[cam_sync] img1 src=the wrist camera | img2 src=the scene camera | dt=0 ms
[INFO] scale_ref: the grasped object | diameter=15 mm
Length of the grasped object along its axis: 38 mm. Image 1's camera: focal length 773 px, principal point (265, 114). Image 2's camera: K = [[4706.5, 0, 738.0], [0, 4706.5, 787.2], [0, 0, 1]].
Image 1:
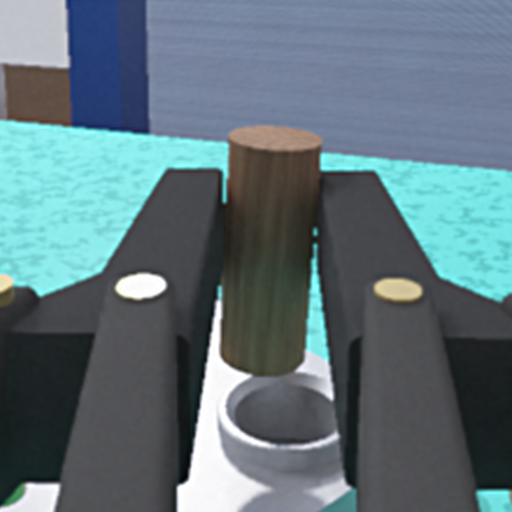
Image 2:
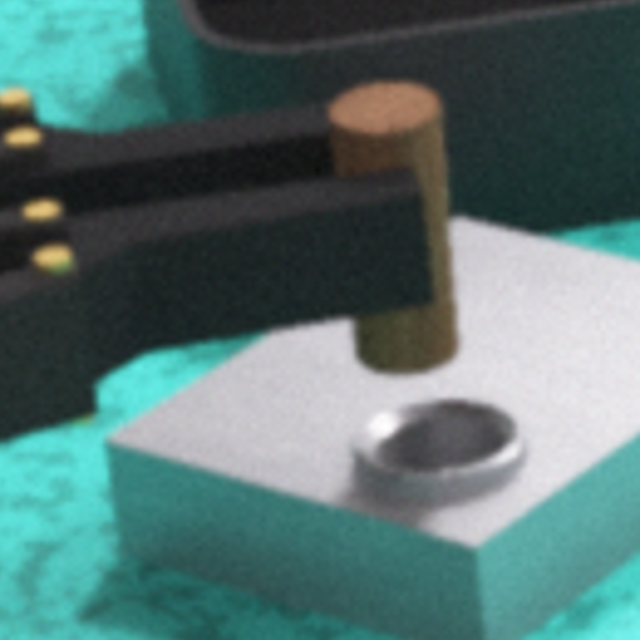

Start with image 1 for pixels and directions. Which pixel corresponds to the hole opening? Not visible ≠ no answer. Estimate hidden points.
(287, 405)
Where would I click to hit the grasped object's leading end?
(261, 352)
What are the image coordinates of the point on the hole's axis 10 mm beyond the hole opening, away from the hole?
(288, 353)
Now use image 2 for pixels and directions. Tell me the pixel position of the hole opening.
(439, 435)
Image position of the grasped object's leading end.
(407, 350)
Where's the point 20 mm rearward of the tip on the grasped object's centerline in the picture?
(395, 223)
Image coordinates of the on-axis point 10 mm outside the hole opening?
(432, 371)
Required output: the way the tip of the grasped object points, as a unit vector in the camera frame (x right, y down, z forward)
[0.04, 0.82, 0.56]
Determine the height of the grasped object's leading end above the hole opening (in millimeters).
11.7
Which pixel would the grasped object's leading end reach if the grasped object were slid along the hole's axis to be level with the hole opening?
(415, 424)
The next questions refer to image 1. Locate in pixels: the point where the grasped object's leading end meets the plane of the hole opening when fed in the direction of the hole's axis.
(261, 414)
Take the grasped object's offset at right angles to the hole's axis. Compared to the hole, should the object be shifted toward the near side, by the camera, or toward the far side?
Toward the far side, 2.7 mm.
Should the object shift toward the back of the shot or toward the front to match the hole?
Toward the back
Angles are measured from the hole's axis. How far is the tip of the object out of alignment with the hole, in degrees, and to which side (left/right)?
2.9 degrees, left
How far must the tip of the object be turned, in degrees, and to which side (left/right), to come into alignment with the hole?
2.9 degrees, right
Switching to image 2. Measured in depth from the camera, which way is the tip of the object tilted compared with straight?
Away from the camera
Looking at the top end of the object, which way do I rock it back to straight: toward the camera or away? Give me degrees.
Away from the camera, 2.8°
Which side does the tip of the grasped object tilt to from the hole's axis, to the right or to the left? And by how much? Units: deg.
0.7° left
